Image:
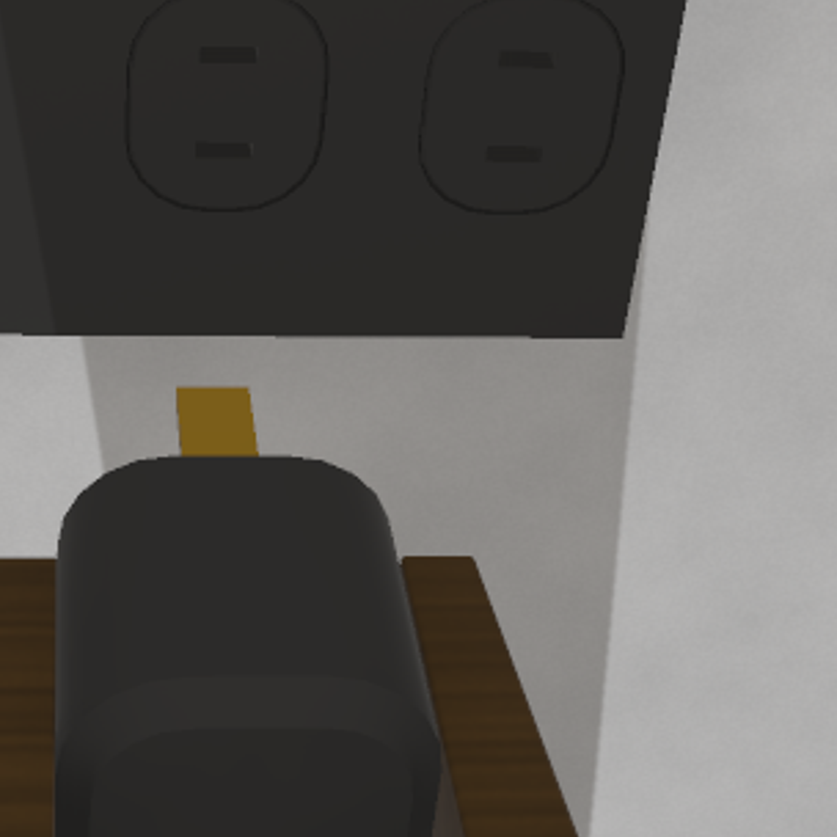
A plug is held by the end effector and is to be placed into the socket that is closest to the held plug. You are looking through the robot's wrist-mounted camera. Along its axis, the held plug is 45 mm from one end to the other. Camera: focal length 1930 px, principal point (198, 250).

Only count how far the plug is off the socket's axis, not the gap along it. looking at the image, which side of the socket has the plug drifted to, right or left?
left
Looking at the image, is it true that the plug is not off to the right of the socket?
Yes
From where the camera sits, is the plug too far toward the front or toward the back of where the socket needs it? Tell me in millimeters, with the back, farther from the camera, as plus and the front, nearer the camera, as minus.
-0.9 mm
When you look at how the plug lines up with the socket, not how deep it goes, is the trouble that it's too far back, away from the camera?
No
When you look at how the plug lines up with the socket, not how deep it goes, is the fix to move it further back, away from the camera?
Yes
